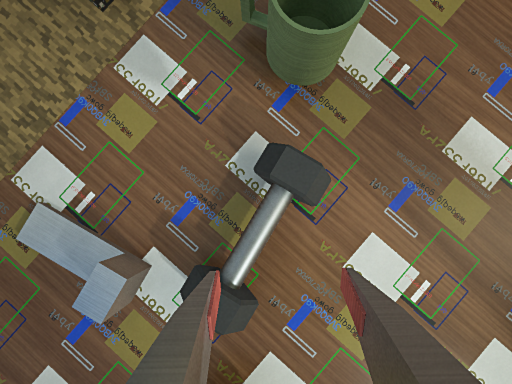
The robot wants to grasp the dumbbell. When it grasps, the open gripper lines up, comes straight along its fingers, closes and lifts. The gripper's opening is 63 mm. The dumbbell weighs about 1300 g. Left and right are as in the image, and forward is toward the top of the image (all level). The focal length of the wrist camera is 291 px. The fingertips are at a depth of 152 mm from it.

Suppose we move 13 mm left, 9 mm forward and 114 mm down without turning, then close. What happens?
It slips out of the fingers as they lift.
